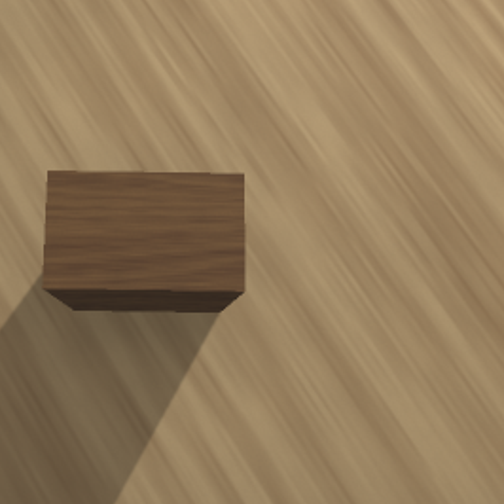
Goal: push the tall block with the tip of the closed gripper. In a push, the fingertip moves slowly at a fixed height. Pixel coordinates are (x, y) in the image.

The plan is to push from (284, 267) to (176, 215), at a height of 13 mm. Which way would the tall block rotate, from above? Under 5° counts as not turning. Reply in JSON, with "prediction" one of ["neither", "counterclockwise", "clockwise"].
{"prediction": "counterclockwise"}
